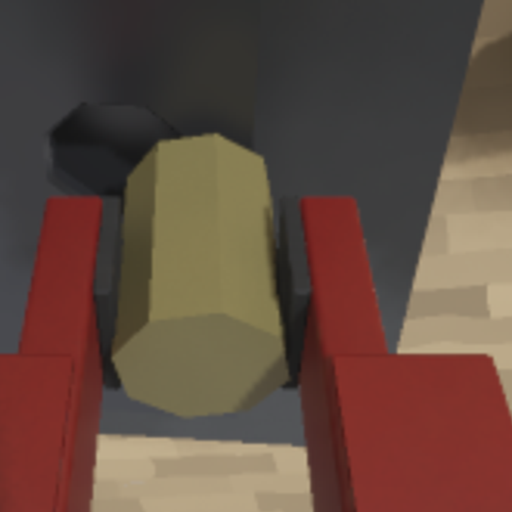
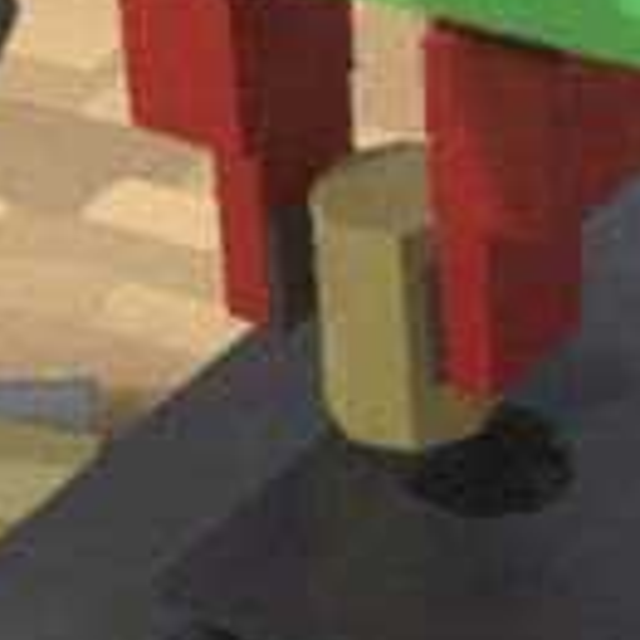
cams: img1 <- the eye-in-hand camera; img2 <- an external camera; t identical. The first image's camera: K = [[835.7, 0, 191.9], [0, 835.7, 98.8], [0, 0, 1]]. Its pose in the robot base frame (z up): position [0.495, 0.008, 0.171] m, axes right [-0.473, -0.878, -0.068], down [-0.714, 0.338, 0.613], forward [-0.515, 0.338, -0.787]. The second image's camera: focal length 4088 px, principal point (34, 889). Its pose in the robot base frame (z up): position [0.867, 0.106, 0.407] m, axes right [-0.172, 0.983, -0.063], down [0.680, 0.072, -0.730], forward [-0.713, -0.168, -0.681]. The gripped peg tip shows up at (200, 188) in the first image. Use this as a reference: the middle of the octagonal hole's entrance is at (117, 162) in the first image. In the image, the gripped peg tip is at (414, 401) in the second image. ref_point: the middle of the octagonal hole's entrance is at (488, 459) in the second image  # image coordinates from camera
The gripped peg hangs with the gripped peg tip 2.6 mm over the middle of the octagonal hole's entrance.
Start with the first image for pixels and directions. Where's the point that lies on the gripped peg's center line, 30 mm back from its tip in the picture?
(201, 343)
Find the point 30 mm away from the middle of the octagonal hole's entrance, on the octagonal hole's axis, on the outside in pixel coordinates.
(87, 309)
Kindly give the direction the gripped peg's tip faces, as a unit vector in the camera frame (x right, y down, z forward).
[0.00, -0.62, 0.79]
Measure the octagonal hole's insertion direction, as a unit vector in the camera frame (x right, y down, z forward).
[0.07, -0.61, 0.79]
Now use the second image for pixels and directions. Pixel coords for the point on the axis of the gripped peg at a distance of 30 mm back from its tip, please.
(402, 211)
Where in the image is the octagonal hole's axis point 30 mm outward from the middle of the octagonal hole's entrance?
(491, 275)
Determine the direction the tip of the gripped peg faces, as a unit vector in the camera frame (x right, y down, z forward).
[0.11, 0.76, 0.64]
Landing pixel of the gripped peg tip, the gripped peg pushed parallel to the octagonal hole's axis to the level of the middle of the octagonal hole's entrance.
(414, 416)
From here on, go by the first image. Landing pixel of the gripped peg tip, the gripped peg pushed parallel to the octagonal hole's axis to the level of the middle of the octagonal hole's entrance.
(200, 177)
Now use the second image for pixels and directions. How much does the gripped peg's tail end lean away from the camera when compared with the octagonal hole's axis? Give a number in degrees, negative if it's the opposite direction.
2.4
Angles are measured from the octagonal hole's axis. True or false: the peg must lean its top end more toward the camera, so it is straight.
True
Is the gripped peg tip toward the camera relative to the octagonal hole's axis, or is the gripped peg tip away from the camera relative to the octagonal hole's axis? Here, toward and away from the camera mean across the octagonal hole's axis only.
away
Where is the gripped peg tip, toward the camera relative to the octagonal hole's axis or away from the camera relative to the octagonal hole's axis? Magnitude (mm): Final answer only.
away, 10 mm
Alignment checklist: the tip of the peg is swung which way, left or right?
right
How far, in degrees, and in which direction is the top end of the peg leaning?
3.0° to the left
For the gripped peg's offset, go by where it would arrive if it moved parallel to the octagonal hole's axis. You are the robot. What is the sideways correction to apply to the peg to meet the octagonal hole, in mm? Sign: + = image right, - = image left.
+10 mm
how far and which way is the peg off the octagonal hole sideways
10 mm left
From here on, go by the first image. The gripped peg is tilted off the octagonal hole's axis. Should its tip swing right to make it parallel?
yes
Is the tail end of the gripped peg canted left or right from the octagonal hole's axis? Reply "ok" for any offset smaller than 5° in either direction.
ok
